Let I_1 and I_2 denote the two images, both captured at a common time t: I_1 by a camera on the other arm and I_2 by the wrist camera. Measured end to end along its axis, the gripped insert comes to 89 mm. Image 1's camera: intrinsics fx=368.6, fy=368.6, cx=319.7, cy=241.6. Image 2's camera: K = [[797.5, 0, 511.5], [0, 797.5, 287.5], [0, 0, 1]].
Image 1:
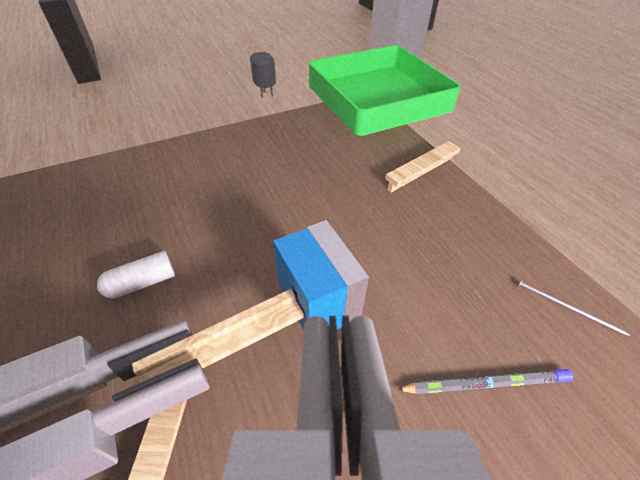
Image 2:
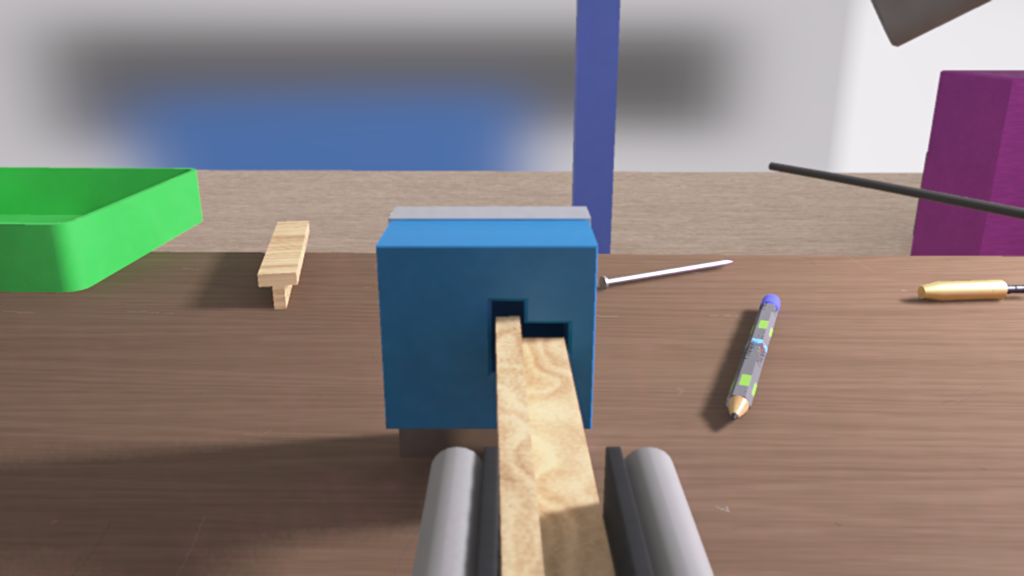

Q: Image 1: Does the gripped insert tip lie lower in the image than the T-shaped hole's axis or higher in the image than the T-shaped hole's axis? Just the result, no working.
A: lower

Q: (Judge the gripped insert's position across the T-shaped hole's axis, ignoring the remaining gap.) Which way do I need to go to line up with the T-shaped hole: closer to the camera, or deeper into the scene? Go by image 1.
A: Closer to the camera.

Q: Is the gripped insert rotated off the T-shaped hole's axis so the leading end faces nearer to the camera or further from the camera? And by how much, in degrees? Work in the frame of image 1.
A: 1 degree nearer
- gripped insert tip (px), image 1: (297, 305)
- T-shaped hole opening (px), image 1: (298, 303)
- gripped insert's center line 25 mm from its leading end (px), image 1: (257, 324)
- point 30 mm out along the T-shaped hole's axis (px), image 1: (248, 324)
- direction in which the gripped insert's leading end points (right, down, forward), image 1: [0.87, -0.38, 0.30]
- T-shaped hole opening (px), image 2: (529, 338)
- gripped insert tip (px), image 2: (529, 347)
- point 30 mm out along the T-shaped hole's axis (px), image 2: (533, 399)
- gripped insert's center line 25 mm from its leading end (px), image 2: (536, 402)
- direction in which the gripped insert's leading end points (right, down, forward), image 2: [-0.03, -0.35, 0.93]
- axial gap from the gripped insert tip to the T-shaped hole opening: 0 mm
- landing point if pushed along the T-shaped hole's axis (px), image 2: (529, 346)
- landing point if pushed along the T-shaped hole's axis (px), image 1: (298, 305)
